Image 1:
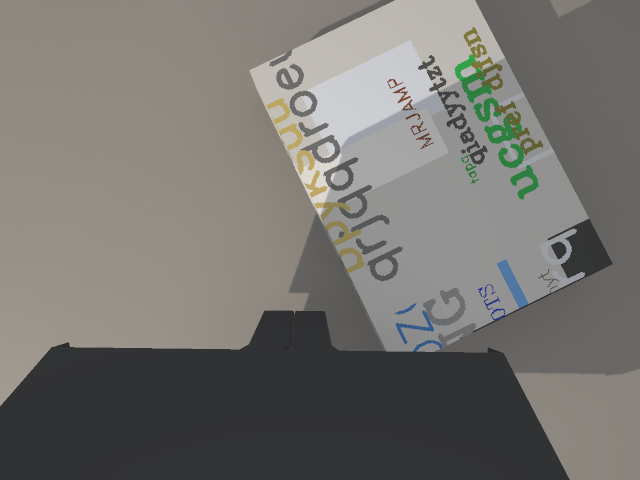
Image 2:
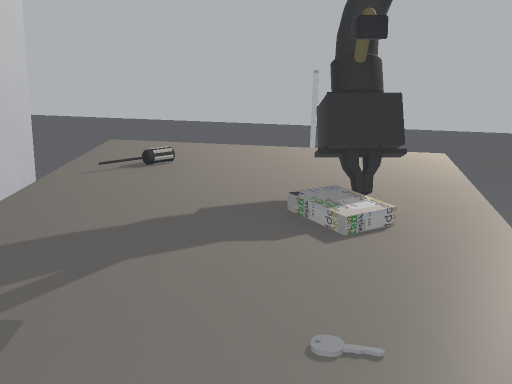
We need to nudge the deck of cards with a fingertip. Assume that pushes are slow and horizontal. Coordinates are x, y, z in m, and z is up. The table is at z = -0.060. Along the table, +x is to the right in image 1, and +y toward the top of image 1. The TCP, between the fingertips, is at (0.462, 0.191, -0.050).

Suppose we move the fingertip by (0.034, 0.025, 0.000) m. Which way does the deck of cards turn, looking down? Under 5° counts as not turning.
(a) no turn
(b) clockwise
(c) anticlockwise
c

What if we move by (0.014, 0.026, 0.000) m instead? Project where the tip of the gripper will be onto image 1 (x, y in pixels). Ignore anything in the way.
(341, 251)

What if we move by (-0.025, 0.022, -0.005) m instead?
(214, 268)

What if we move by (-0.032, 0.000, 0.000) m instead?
(186, 341)

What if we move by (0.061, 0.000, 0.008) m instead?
(514, 345)
